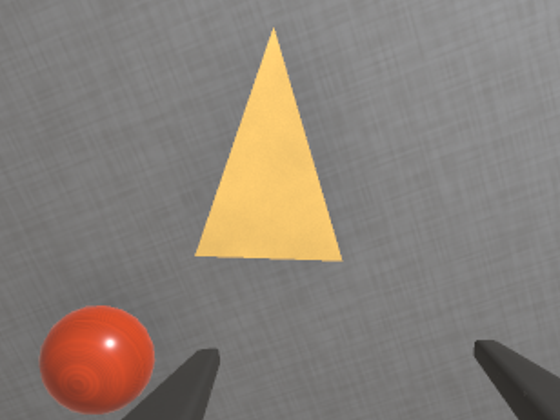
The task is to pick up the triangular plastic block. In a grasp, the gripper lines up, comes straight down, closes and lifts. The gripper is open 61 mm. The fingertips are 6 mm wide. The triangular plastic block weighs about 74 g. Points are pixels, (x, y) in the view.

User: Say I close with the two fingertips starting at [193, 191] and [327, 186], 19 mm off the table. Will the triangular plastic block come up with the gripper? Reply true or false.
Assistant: true
